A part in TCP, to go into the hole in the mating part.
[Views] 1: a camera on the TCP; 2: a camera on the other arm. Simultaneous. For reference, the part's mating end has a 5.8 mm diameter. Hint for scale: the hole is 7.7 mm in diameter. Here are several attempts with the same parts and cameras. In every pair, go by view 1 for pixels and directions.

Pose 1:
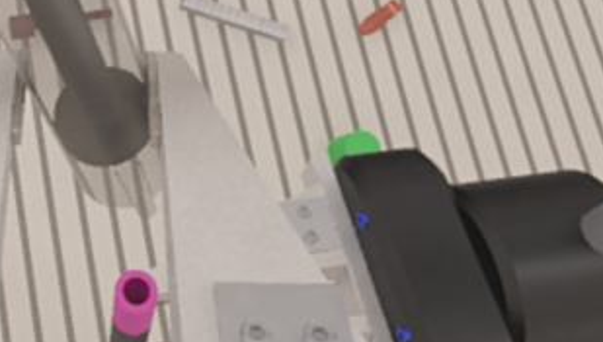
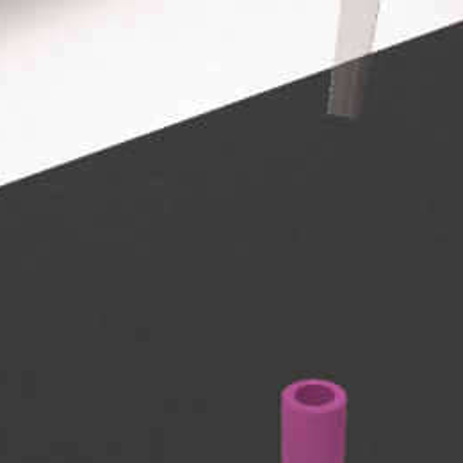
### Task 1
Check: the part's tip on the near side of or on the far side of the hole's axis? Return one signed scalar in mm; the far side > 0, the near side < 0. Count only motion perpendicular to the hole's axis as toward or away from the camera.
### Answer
+3

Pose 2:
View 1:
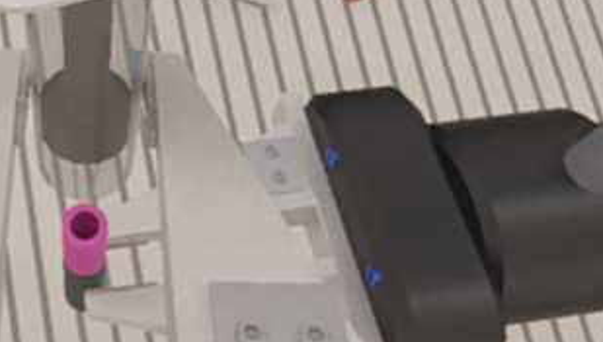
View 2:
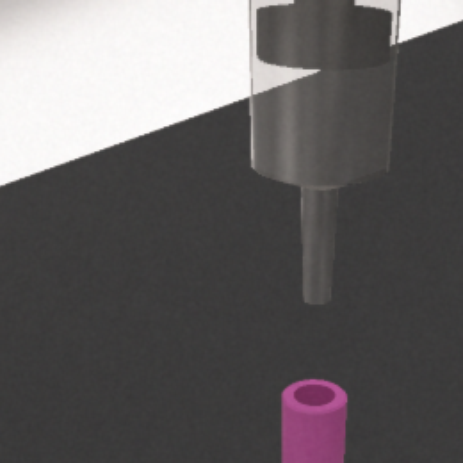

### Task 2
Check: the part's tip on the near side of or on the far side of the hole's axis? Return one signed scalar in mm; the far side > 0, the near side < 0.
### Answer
0

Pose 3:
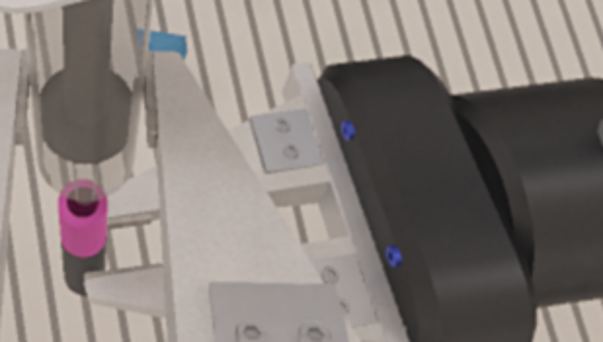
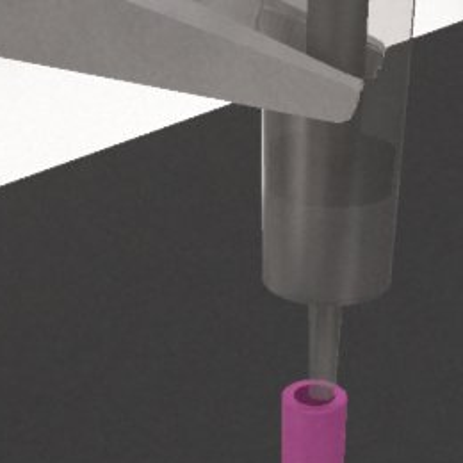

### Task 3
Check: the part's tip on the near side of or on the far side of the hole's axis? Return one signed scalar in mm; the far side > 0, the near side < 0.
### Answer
+1

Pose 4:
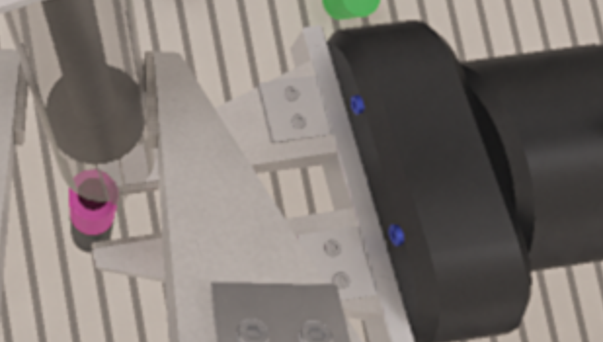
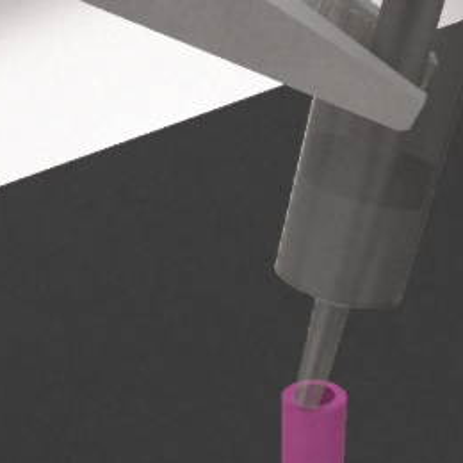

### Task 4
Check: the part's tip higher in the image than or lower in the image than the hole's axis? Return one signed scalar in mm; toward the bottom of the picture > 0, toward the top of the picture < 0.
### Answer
+1

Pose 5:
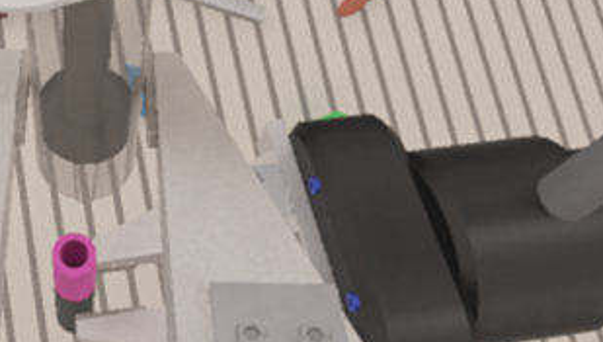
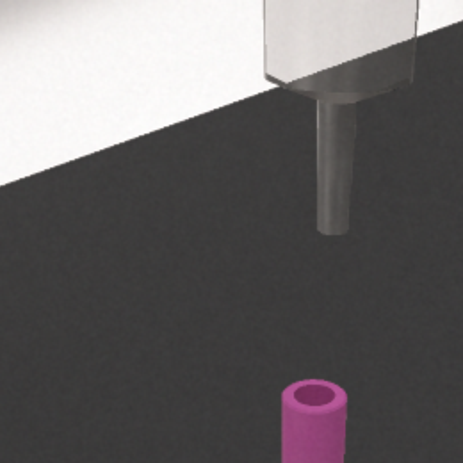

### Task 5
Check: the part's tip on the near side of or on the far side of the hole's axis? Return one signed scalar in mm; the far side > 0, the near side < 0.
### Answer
+3

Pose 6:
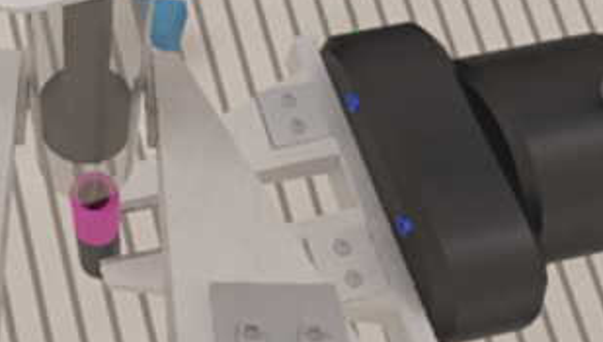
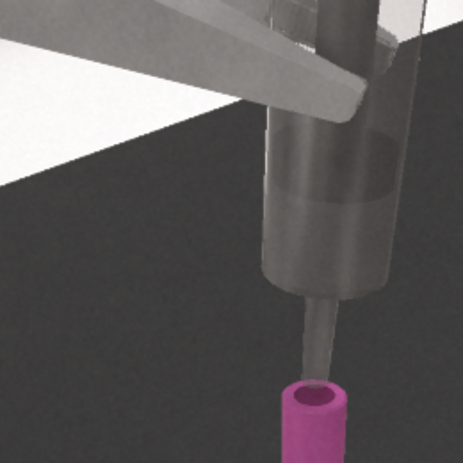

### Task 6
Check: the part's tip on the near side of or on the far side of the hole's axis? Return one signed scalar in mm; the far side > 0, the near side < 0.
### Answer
0
